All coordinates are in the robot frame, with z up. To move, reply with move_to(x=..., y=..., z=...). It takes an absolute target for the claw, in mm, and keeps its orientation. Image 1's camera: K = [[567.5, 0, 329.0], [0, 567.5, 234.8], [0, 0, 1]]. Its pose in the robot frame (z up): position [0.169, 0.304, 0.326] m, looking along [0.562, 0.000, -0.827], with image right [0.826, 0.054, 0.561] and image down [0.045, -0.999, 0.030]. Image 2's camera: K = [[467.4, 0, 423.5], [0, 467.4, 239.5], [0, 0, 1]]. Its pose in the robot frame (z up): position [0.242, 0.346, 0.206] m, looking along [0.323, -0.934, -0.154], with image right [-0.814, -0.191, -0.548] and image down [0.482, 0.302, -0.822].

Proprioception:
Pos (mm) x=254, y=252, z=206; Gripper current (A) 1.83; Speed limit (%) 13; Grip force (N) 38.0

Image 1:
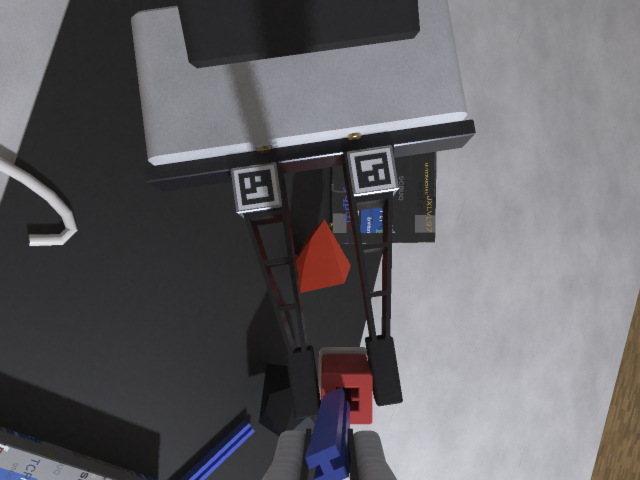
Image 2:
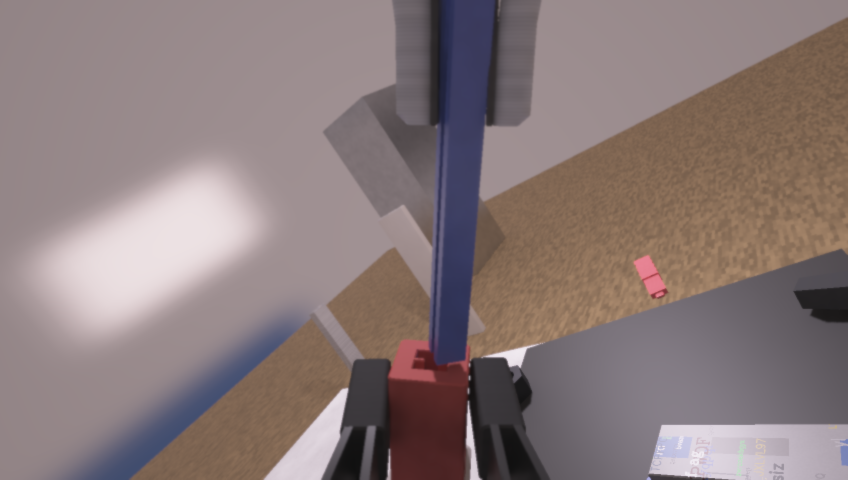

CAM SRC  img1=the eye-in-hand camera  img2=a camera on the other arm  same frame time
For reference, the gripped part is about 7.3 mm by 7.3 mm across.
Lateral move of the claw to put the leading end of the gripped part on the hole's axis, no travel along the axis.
move_to(x=257, y=252, z=208)
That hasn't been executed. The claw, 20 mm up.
move_to(x=254, y=252, z=226)
